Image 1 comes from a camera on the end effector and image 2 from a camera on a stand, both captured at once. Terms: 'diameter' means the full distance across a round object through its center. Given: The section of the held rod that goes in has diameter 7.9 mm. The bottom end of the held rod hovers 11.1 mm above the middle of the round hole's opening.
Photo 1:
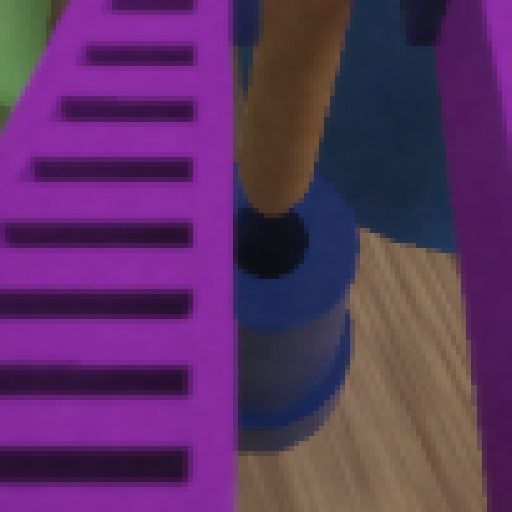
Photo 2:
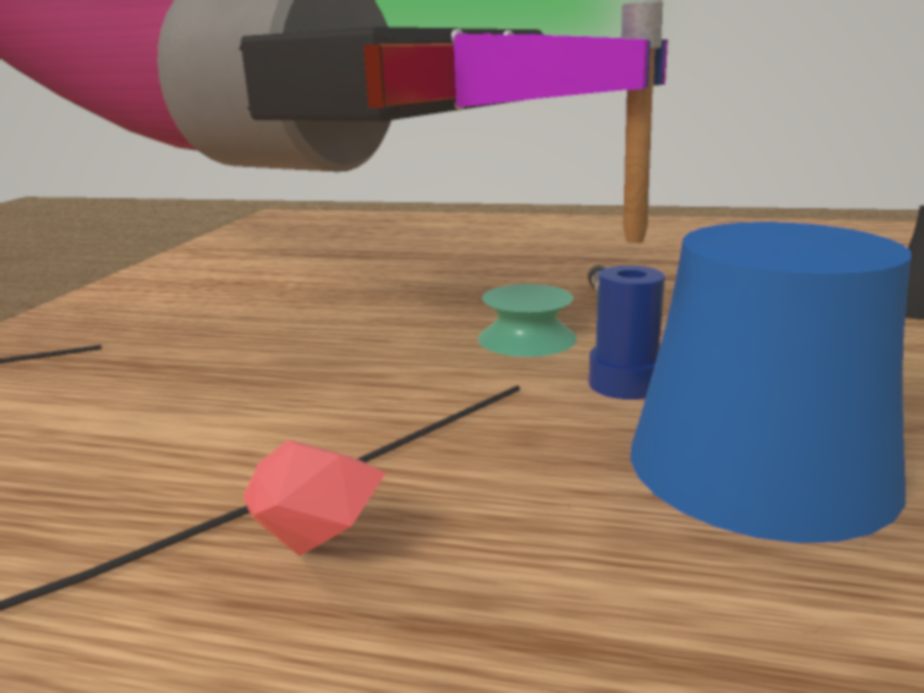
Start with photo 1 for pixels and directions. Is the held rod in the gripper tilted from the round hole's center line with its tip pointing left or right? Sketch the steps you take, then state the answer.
Tip at (271, 192)
30 mm back along its center line: (297, 49)
If it were straight, that would be at (286, 44)
The difference has a component of 11.9 px right
At about 10.82 px/mm, that's 11.9 / 10.82 = 1.1 mm
Its tail end leans asin(1.1 / 30) = 2° that way, so its tip points left
Answer: left
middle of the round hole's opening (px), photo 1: (267, 239)
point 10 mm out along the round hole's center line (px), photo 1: (271, 200)
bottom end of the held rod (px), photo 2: (634, 241)
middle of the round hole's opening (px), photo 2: (631, 273)
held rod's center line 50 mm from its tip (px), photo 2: (640, 79)
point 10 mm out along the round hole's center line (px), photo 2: (633, 244)
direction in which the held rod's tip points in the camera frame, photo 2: [0.06, 0.92, 0.39]
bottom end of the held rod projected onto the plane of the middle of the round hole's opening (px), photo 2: (632, 274)
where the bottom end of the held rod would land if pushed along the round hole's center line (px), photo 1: (267, 235)

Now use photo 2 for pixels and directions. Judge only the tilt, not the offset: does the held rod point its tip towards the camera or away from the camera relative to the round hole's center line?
away

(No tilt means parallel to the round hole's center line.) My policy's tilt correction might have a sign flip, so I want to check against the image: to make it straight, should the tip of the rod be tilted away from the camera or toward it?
The tip should be tilted toward the camera.
